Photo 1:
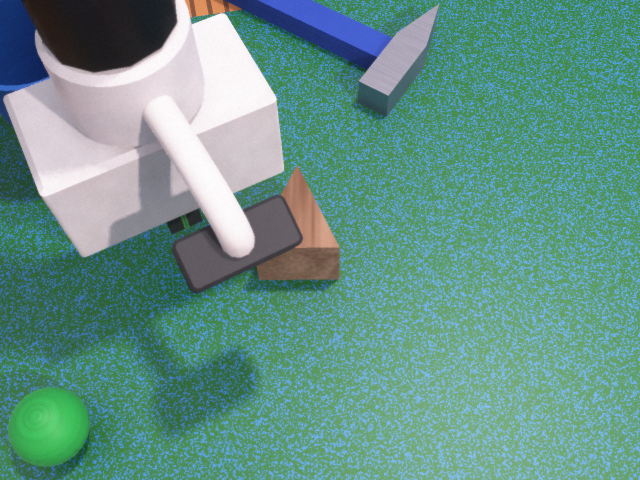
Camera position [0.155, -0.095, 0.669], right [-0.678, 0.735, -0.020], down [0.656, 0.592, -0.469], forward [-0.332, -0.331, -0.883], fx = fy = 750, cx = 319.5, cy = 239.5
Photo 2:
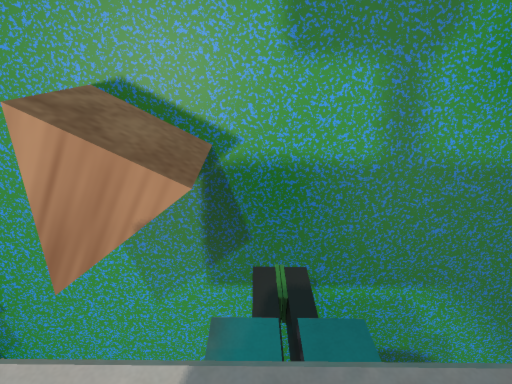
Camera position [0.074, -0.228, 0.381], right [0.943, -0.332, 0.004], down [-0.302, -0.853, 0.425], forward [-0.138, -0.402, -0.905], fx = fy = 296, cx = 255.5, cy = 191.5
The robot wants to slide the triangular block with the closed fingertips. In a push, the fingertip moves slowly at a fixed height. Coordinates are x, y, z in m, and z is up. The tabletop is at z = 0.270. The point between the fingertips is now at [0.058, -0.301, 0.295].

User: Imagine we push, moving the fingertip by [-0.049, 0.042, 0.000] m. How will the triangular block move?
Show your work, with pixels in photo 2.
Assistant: The push goes from [278, 276] to [100, 221].
In photo 2, it goes mostly left.
The center of mass is at [116, 176]. Projected to the push's height, it's at [110, 182].
The push's line passes below the center of mass.
Pushing left, below the center of mass, turns it clockwise.
Answer: It slides, and turns clockwise by about 35° (seen from above).
